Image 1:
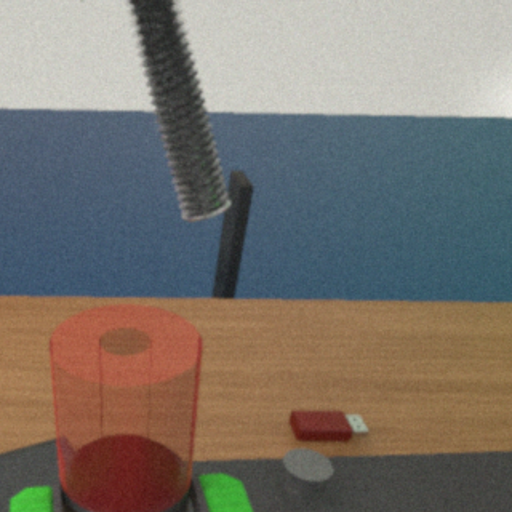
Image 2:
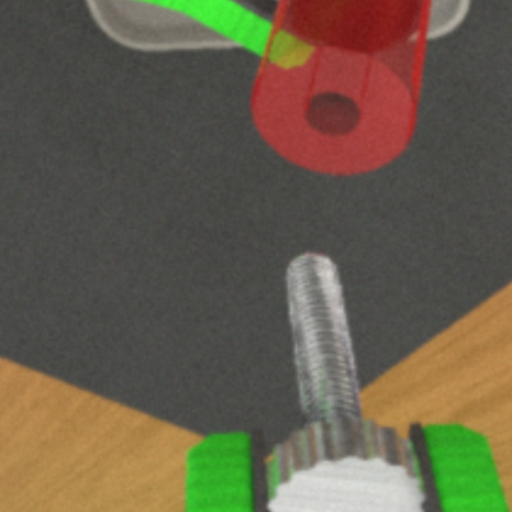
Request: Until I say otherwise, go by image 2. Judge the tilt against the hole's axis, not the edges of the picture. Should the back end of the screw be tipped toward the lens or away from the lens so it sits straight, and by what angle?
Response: Away from the lens, 14°
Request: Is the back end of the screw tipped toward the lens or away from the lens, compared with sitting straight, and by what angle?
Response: Toward the lens, 14°
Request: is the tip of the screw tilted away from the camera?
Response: yes
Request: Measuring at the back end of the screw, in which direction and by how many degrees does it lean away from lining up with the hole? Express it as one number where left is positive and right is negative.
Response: -12°
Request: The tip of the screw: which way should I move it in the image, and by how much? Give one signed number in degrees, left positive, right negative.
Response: -12°
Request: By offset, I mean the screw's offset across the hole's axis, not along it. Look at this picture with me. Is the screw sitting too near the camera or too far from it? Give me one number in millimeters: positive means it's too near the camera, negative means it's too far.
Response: -11.7 mm
